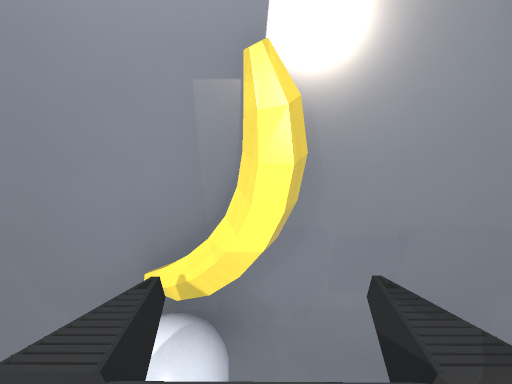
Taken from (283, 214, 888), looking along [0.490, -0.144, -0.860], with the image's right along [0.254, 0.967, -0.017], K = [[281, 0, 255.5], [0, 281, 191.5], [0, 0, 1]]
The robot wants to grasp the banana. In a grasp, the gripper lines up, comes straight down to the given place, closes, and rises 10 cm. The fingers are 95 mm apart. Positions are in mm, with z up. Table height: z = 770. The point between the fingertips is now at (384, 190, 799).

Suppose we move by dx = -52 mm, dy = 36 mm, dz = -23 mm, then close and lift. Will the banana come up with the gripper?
Yes.

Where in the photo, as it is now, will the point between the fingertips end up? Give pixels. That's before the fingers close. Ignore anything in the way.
(318, 148)

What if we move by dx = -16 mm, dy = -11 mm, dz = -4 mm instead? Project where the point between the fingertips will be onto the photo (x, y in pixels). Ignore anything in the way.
(231, 259)
